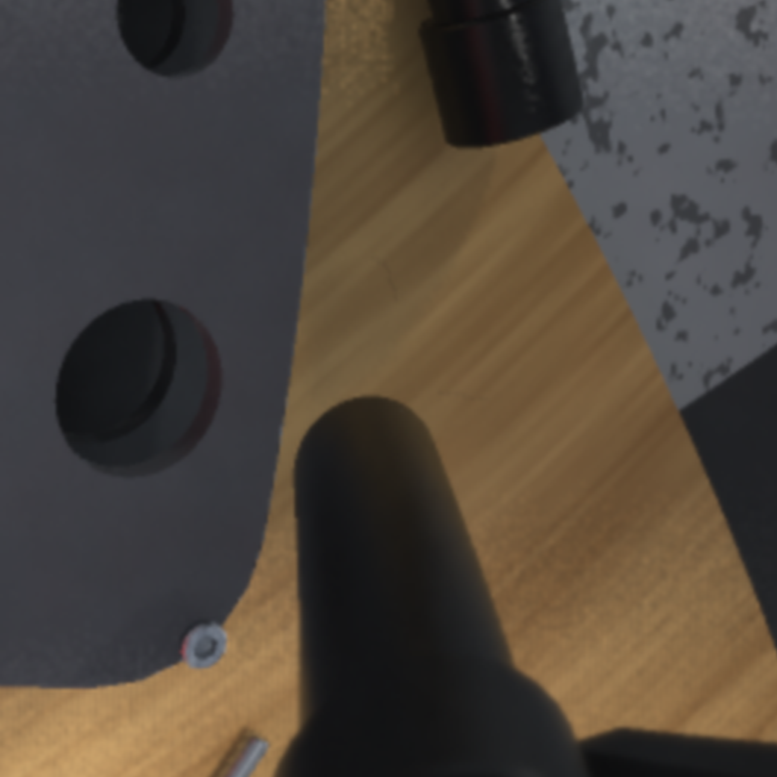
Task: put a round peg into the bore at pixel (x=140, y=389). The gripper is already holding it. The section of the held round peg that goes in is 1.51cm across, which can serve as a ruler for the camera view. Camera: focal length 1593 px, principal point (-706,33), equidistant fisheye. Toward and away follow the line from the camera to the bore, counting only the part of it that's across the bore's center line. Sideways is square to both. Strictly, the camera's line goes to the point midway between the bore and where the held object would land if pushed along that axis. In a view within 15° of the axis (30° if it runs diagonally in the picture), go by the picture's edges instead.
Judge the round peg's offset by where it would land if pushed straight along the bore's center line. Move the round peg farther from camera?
No

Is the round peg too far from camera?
Yes

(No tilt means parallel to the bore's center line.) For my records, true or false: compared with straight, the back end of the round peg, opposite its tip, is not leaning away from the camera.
True

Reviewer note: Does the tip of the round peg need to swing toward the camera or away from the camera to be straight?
The tip needs to swing 20° toward the camera.

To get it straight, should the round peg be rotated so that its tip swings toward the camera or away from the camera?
Toward the camera

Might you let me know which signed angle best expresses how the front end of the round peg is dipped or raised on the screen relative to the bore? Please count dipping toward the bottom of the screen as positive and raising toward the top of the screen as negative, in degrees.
-12°

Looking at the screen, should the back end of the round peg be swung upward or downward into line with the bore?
upward

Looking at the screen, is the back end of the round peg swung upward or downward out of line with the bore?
downward
